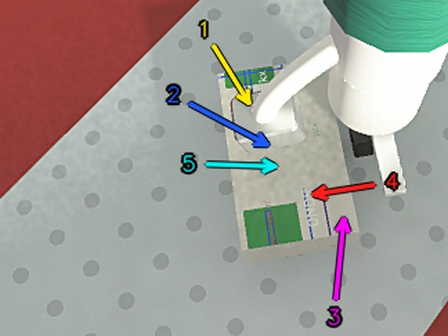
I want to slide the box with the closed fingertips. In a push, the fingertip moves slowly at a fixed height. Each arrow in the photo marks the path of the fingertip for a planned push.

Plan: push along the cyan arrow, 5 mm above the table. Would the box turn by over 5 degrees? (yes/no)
no

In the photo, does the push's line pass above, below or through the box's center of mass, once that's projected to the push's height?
Through it

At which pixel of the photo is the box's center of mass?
(285, 159)

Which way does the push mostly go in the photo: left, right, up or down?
right
